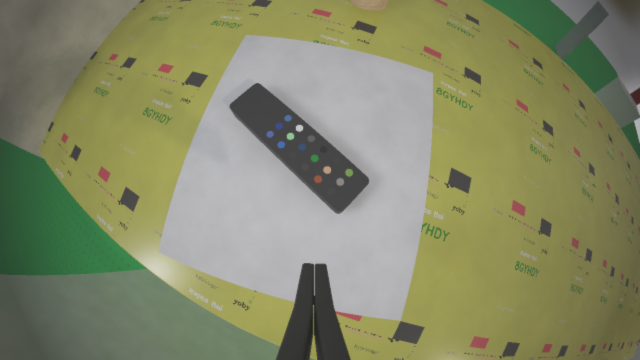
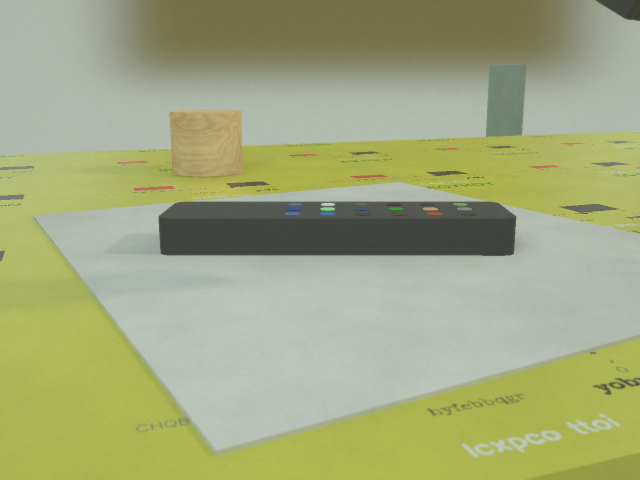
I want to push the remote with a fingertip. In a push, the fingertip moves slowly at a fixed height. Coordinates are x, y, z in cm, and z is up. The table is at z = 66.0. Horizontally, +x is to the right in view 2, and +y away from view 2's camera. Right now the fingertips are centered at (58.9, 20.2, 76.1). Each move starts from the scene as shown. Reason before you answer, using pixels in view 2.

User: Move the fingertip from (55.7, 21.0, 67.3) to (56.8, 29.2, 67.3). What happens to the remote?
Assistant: Center of mass: (336, 227)
Path: (497, 248) to (477, 208)
Looking along the push, its line passes 6.8 cm right of the center of mass.
Pushing on the right turns it counterclockwise.
Answer: It slides, and turns counterclockwise by about 25° (seen from above).

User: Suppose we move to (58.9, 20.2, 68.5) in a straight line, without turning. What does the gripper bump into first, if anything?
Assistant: Path of the gripper's tip: (609, 5) to (590, 222)
Height above the table: 10.1 cm to 2.5 cm
Nothing is in the way.
Answer: Nothing

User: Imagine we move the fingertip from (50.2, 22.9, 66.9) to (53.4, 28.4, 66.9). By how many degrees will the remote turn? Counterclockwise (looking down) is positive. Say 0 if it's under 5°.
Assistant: Center of mass: (336, 227)
Path: (352, 248) to (411, 220)
Looking along the push, its line passes 2.6 cm right of the center of mass.
Pushing on the right turns it counterclockwise.
Answer: 28
